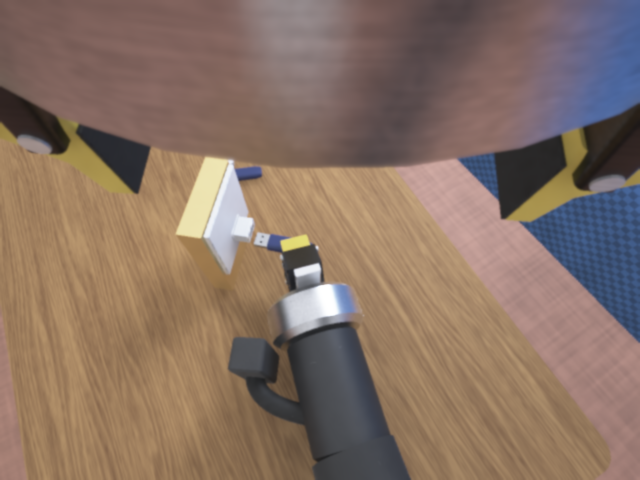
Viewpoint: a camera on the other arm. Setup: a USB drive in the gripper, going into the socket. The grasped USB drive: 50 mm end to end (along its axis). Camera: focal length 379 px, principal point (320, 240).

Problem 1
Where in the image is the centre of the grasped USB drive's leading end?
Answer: (255, 239)

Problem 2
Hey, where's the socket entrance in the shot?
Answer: (251, 230)

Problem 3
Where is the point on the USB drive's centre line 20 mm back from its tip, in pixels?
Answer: (278, 243)

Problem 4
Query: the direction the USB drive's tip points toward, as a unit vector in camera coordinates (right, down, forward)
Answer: [-0.98, -0.19, 0.10]

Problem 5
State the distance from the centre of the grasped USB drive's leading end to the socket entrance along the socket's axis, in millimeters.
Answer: 7.0 mm

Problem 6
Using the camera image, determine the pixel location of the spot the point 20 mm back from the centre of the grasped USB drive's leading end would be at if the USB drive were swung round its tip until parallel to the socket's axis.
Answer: (278, 242)

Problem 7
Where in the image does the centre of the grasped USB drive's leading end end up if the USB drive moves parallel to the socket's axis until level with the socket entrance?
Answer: (248, 238)

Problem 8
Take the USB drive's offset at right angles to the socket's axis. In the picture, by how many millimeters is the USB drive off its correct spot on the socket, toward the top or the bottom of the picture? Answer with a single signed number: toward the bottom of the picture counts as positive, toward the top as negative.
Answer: +7.0 mm

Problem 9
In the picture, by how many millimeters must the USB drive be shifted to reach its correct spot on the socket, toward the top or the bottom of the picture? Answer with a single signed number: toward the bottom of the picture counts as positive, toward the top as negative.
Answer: -7.0 mm

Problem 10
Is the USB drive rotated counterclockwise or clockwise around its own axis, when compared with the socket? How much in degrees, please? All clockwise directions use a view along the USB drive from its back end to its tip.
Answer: Hard to tell from this view: somewhere between 28° clockwise and 7° counterclockwise. A closer look or another angle would help.

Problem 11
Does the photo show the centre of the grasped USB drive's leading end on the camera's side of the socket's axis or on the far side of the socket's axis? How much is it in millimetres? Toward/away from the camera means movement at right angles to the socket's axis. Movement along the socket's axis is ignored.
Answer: Hard to tell from this view: probably between 10.0 mm to the camera's side and 5.0 mm to the far side. I'd look again from closer, or from another side.

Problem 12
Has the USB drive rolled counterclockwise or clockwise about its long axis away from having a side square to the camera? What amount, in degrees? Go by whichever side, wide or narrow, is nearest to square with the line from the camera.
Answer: Hard to tell from this view: somewhere between 48° clockwise and 13° clockwise. A closer look or another angle would help.
